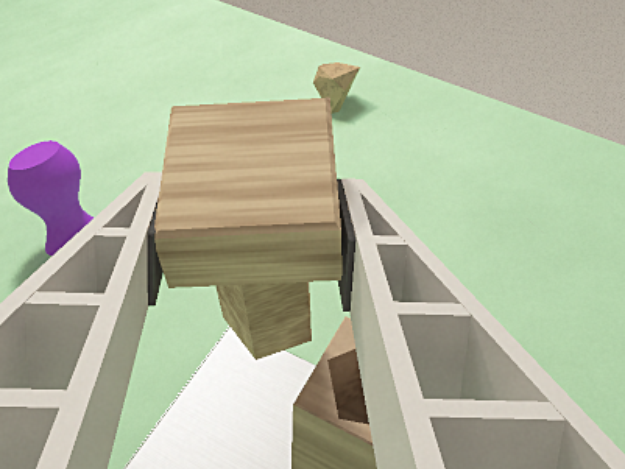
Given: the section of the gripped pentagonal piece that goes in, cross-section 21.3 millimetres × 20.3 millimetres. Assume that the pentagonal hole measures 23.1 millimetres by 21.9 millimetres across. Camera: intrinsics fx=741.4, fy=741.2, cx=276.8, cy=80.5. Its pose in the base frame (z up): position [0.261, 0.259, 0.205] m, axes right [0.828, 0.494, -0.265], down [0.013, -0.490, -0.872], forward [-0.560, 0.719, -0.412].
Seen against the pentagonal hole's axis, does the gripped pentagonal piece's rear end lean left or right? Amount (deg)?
Left, 3.4 degrees

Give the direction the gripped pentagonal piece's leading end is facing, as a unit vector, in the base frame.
[-0.31, 0.17, -0.94]

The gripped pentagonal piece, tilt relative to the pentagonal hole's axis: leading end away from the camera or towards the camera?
Away

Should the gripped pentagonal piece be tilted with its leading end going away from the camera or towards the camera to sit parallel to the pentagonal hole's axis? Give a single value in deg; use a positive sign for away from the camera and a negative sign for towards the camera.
-8.9

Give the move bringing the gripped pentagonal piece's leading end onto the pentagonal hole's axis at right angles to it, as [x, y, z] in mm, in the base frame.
[25.8, -0.6, -8.3]

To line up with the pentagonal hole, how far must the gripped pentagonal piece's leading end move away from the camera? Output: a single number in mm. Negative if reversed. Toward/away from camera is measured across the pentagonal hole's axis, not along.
-11

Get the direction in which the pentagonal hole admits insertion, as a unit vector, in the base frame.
[-0.31, 0.00, -0.95]

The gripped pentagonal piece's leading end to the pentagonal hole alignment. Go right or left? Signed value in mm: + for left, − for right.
-25

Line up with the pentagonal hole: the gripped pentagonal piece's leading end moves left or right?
Right

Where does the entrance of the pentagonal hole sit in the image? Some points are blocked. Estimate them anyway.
(376, 383)

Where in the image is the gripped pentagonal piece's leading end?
(271, 315)

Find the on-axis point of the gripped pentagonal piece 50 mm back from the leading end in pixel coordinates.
(250, 176)

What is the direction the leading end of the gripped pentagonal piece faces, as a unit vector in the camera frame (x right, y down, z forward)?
[0.07, 0.73, 0.68]

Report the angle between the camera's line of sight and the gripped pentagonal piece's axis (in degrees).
29.9 degrees

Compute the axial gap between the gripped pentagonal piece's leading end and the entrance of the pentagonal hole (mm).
5 mm
